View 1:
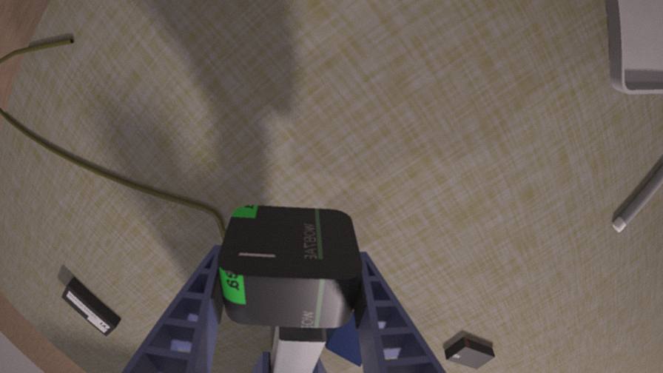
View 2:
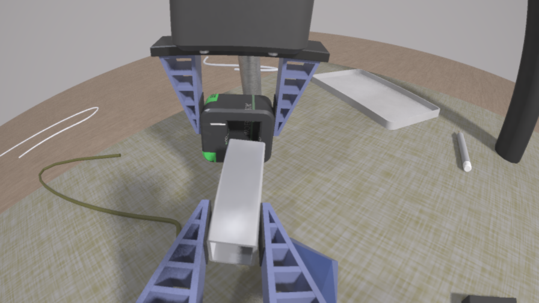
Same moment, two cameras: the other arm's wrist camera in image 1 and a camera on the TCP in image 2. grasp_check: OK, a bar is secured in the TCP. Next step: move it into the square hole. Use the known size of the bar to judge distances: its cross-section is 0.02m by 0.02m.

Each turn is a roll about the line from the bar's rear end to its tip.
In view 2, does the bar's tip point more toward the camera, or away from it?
Away
